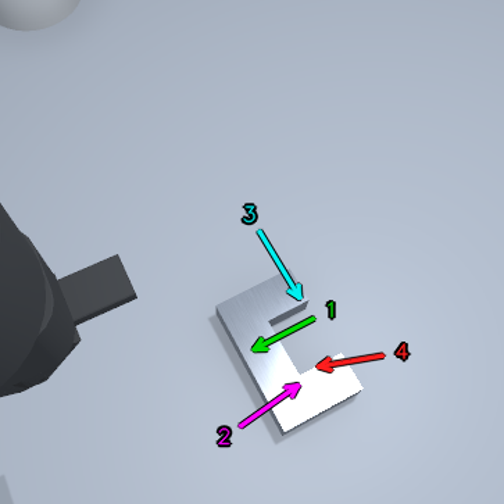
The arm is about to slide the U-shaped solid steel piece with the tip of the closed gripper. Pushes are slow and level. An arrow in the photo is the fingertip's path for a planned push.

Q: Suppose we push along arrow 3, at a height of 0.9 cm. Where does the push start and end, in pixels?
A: From (259, 231) to (299, 297)

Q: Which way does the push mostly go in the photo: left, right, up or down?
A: down

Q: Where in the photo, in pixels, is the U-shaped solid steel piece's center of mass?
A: (280, 352)

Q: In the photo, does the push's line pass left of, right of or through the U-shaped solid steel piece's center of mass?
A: Right of it

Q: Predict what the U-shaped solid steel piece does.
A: It slides, and turns clockwise by about 10° (seen from above).
